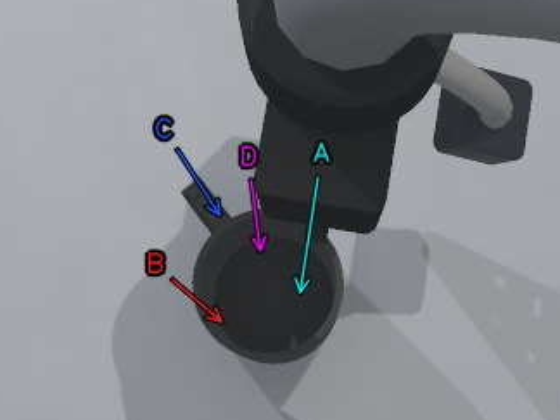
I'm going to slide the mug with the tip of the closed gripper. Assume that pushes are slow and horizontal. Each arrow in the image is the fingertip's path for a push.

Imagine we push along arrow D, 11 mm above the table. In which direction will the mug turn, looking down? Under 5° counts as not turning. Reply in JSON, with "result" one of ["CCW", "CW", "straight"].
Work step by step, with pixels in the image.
The push goes from (251, 179) to (260, 250).
In the image, it goes mostly down.
The center of mass is at (264, 282). Projected to the push's height, it's at (266, 286).
The push's line passes through the center of mass.
Pushing down, through the center of mass, slides it with almost no turn.
Answer: {"result": "straight"}
